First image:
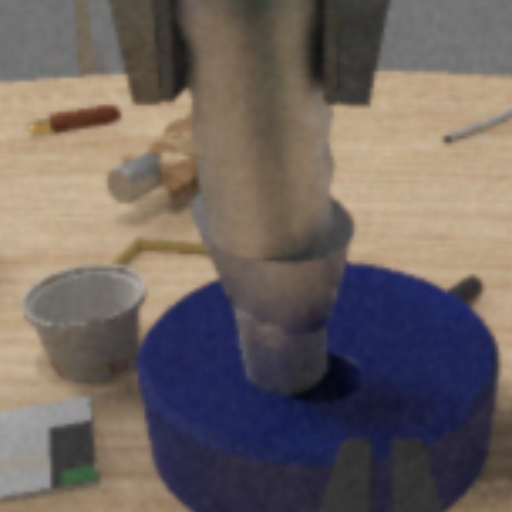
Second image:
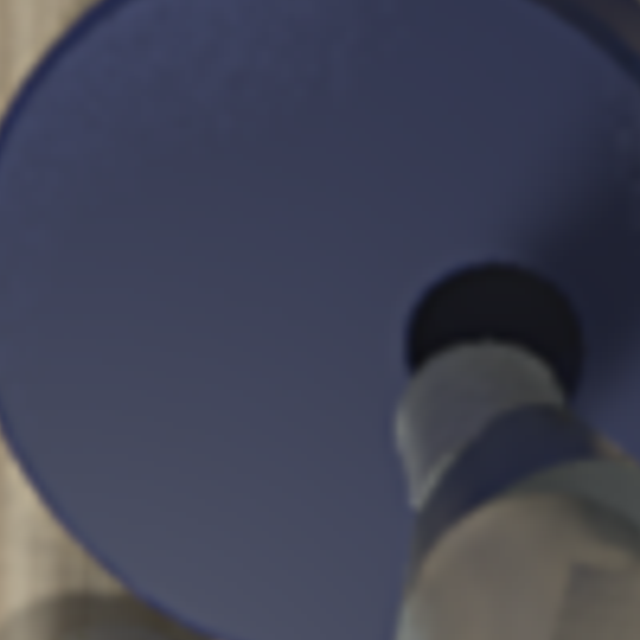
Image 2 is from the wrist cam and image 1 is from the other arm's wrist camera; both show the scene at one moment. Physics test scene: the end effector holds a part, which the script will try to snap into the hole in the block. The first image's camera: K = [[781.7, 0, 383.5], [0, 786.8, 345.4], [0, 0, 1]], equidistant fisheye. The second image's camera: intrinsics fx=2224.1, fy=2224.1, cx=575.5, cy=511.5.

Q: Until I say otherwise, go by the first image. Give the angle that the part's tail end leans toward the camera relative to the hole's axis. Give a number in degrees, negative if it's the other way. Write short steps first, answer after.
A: If it were straight, the part would be seen about 56° from end-on
It's seen about 42° from end-on
Its tail end leans 56 - 42 = 14° toward the camera, so its tip points away from the camera
So: 14
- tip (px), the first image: (286, 364)
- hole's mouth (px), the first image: (318, 375)
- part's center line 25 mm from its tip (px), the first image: (276, 270)
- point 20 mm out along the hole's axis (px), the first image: (317, 287)
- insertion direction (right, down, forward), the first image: [-0.03, 0.85, 0.53]
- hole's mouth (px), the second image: (495, 349)
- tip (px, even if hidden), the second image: (480, 417)
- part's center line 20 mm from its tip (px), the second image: (510, 512)
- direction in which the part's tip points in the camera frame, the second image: [-0.17, -0.47, 0.86]
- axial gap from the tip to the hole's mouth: 2.2 mm
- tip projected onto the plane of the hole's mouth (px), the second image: (482, 408)
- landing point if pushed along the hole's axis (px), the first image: (286, 373)
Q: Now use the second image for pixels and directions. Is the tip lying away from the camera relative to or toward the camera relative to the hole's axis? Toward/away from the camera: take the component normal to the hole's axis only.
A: away
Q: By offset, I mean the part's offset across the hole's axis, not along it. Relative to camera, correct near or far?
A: Near
